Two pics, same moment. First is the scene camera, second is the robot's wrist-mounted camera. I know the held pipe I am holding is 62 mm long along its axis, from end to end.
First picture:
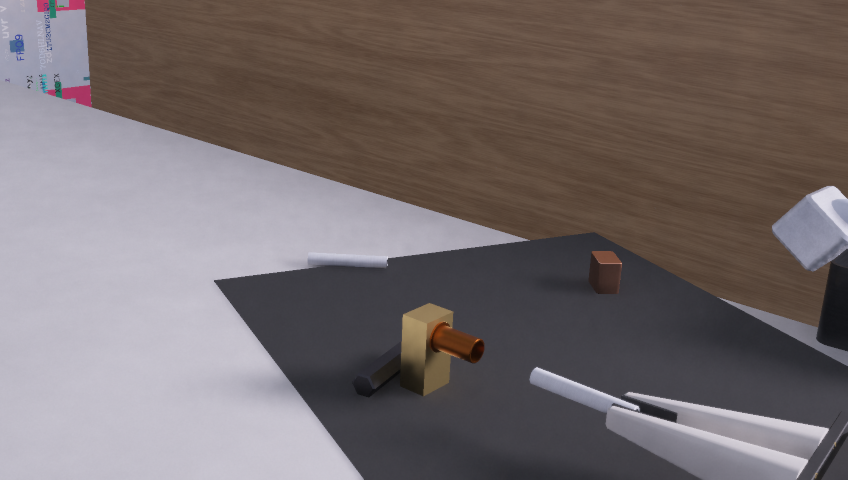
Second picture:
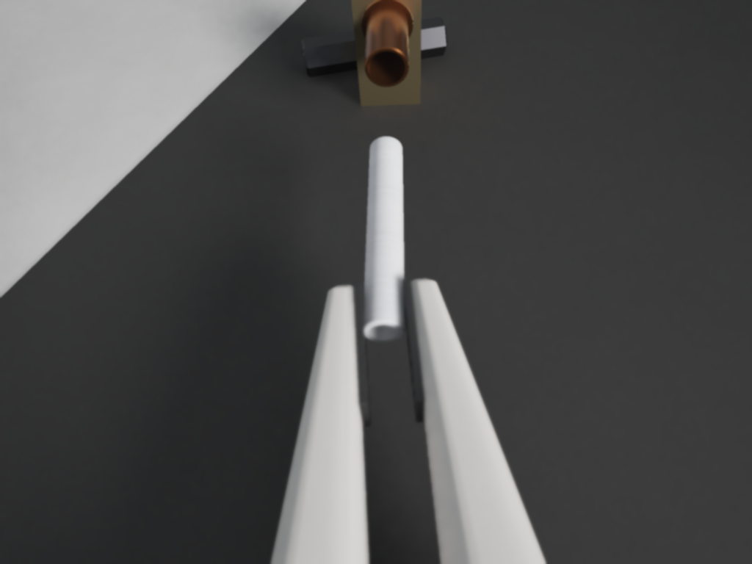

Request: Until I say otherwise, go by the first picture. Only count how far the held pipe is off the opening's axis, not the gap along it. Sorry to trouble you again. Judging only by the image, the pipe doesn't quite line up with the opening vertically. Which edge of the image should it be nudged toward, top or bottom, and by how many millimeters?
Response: Top, 1 mm

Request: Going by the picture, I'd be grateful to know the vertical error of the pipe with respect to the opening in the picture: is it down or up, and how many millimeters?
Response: Down, 1 mm

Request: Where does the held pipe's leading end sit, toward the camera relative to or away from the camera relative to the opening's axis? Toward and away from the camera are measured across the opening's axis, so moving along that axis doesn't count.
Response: away

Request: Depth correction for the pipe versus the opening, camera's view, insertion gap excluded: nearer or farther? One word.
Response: nearer
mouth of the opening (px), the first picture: (477, 351)
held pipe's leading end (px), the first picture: (534, 375)
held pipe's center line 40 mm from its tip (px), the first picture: (597, 400)
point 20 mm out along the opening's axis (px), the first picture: (505, 362)
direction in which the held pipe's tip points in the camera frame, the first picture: [-0.77, -0.25, 0.59]
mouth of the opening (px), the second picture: (386, 68)
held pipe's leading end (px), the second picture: (386, 149)
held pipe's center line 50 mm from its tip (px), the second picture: (384, 288)
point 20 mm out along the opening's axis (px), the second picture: (386, 105)
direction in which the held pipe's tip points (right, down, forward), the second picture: [0.02, -0.81, 0.58]
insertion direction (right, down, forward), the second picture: [0.02, -0.81, 0.59]
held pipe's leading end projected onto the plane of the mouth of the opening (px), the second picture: (386, 71)
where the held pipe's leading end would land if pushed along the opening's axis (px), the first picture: (477, 353)
